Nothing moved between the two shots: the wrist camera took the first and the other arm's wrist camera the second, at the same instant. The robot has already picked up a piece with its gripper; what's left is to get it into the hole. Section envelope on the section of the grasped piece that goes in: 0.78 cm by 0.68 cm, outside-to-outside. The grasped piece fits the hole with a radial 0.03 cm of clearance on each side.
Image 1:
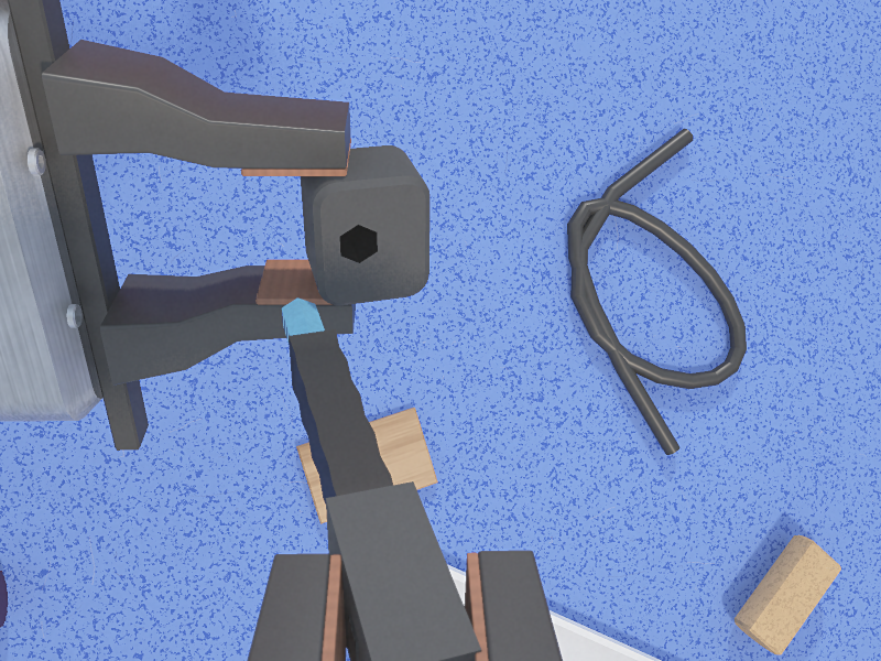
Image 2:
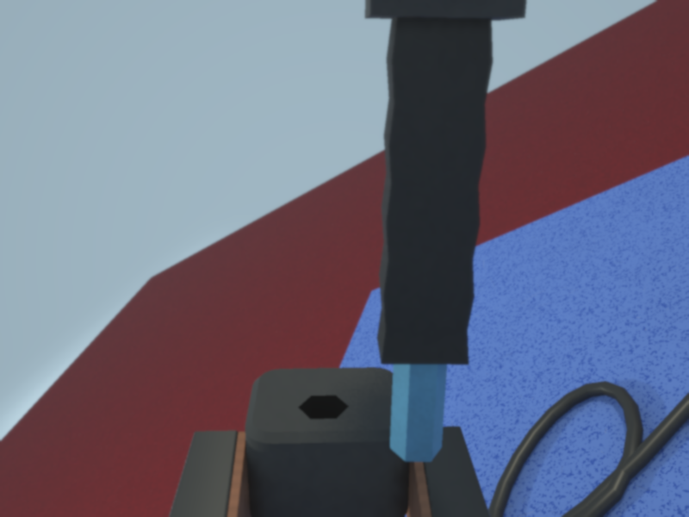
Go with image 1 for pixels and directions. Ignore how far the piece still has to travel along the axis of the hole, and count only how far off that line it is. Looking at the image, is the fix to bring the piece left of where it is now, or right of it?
The fix is to bring it right.

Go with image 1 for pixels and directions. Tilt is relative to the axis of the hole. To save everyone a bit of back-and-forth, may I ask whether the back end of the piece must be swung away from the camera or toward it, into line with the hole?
Toward

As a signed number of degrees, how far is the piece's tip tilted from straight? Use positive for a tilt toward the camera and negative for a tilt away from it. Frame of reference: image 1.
+2°

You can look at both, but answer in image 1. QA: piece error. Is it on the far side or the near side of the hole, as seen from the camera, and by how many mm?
Far side, 10.4 mm

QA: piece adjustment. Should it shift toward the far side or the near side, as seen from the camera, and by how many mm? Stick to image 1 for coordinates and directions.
Near side, 10.4 mm

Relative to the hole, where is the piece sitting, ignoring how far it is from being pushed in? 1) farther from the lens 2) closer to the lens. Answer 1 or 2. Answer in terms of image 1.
1
